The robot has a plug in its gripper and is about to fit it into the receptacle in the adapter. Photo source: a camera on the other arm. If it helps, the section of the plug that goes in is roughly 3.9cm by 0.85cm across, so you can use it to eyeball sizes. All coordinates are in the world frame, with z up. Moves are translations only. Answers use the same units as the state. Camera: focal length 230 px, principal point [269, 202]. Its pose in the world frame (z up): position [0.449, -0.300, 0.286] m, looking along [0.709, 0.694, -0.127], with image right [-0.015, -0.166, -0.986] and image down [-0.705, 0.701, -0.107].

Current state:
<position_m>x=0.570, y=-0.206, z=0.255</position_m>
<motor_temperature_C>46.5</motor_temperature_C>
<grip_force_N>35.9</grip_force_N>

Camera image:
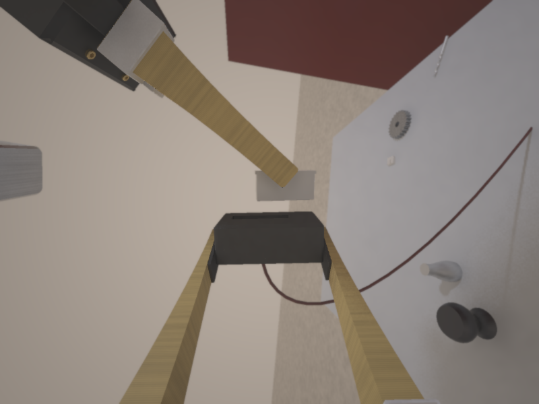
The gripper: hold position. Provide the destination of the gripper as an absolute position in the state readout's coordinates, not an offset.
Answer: x=0.570, y=-0.206, z=0.255
